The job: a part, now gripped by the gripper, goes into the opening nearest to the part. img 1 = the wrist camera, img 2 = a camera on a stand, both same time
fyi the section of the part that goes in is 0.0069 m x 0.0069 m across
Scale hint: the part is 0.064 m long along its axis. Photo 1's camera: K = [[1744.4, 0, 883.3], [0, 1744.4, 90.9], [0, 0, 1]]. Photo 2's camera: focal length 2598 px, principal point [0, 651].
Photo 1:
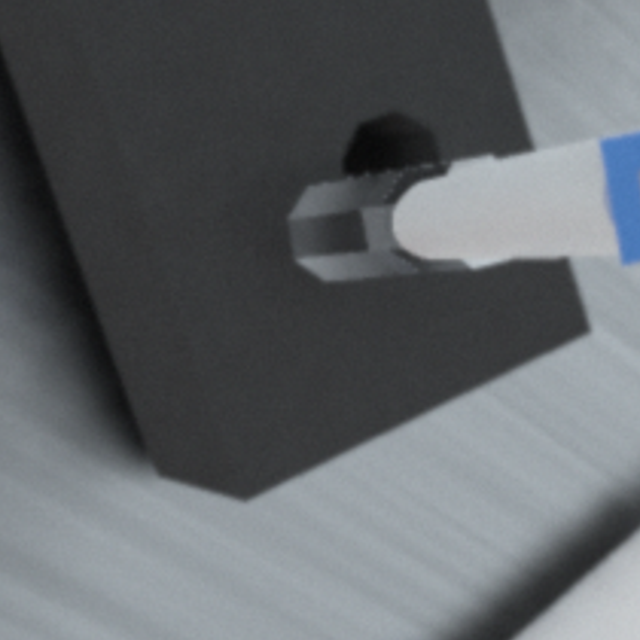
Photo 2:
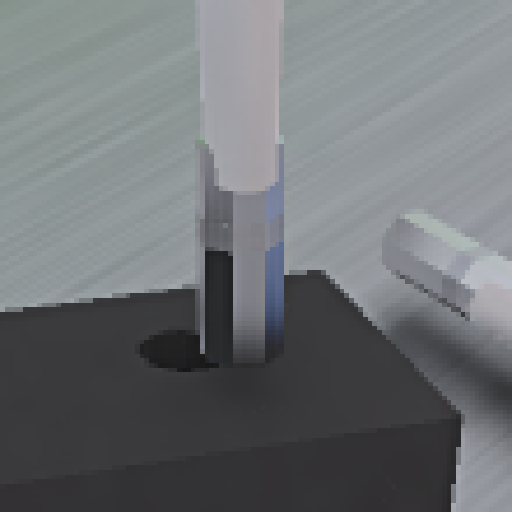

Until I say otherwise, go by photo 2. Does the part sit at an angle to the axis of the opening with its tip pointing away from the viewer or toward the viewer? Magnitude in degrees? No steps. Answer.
Toward, 4°
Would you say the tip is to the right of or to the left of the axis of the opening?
Right
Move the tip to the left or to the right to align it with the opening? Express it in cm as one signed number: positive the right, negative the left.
-0.5
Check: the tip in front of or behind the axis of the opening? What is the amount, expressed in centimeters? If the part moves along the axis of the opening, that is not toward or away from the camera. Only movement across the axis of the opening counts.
In front, 0.6 cm
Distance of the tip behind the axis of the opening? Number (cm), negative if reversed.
-0.6
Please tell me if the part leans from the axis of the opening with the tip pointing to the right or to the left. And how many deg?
Right, 4°
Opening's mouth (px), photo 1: [394, 166]
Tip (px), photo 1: [332, 230]
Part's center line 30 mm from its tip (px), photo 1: [579, 198]
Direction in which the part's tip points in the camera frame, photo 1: [-0.72, 0.12, 0.69]
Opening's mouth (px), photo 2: [183, 349]
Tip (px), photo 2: [241, 352]
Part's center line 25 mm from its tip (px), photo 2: [240, 74]
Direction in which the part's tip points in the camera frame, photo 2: [0.05, 0.87, 0.49]
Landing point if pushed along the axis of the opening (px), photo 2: [239, 383]
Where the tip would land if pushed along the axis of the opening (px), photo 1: [314, 230]
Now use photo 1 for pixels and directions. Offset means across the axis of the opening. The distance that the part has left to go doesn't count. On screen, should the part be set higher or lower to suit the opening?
higher
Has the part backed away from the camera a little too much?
No
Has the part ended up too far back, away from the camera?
No
